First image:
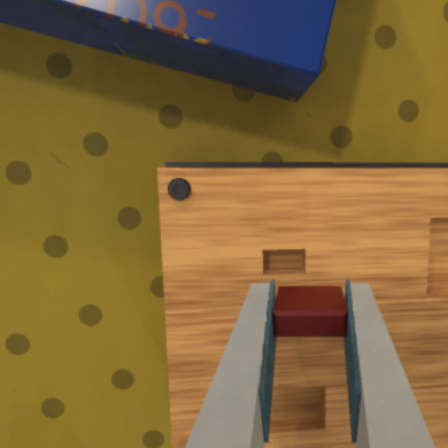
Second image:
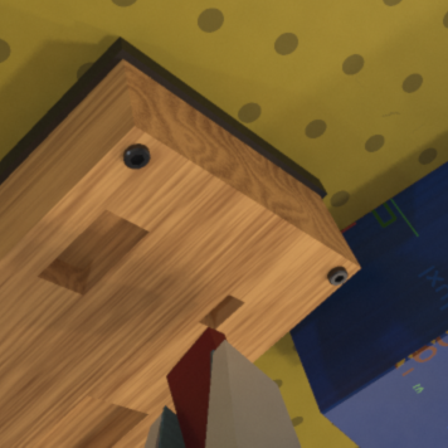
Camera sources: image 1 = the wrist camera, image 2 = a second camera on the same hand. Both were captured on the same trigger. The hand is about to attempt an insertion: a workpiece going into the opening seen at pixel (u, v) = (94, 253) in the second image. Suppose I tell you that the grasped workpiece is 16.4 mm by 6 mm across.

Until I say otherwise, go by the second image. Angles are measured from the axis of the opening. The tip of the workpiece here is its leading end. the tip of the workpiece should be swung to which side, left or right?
right

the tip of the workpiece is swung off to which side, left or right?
left
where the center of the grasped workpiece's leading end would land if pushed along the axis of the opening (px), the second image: [187, 317]
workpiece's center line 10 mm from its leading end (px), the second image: [207, 389]

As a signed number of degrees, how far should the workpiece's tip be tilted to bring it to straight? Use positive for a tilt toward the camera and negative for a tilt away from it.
+5.5°
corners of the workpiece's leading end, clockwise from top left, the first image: [282, 288], [337, 288], [337, 303], [282, 303]
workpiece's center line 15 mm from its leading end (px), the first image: [310, 312]

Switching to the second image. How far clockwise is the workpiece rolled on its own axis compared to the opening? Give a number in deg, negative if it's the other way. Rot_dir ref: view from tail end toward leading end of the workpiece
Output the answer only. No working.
0.0
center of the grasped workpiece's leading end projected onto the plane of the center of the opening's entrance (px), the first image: [305, 287]
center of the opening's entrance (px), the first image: [285, 410]
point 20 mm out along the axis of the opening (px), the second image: [98, 336]
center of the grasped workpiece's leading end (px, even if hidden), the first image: [310, 296]
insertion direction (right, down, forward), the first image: [-0.14, -0.17, 0.98]
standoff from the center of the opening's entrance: 9.2 mm

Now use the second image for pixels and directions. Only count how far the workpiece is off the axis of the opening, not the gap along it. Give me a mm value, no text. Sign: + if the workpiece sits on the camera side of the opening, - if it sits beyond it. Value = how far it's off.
-31.7

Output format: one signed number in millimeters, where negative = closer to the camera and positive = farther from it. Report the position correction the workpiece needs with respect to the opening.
-31.7
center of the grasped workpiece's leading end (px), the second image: [194, 351]
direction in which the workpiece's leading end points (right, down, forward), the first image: [0.00, -0.17, 0.99]

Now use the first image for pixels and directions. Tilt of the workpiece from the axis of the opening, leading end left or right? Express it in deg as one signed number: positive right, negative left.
8.0

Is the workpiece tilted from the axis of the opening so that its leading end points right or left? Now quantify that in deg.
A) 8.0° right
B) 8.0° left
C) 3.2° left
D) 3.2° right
A

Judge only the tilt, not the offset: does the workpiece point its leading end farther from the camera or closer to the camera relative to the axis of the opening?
farther

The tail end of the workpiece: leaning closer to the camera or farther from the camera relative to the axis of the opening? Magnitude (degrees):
2.5° closer
